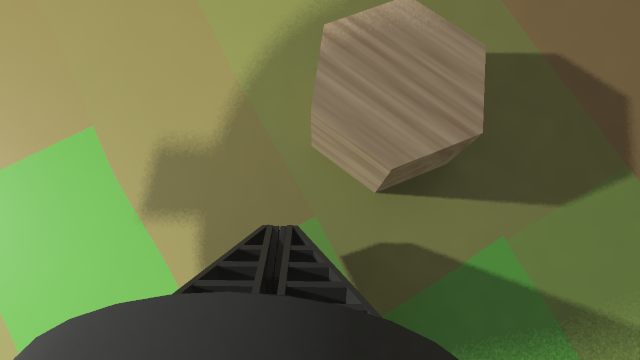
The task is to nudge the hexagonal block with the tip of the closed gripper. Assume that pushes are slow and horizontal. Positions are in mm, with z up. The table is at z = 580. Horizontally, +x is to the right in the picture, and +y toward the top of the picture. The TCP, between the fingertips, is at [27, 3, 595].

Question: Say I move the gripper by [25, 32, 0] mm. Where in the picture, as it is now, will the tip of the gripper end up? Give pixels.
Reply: [364, 130]

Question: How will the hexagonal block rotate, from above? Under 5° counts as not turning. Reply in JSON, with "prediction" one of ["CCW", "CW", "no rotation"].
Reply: {"prediction": "no rotation"}
